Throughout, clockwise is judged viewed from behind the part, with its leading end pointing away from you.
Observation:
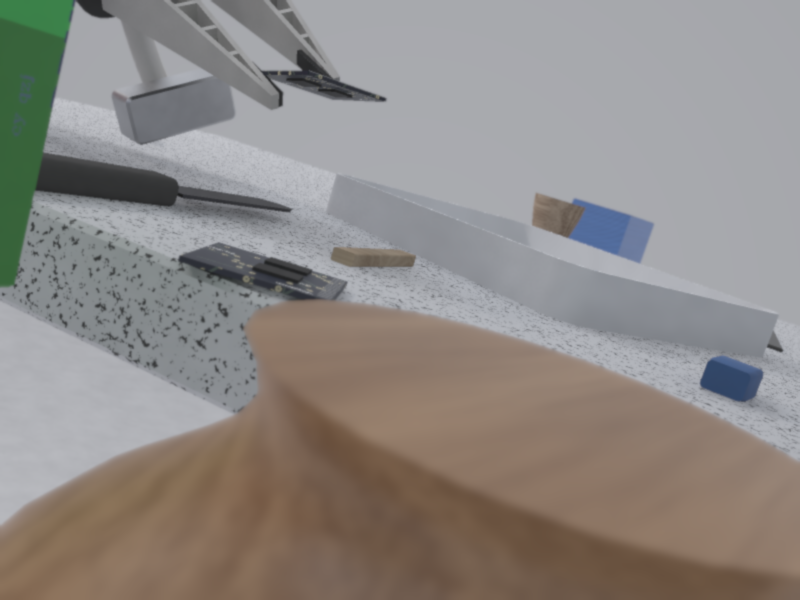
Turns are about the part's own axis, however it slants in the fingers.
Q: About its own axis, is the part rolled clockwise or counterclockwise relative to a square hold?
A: Counterclockwise
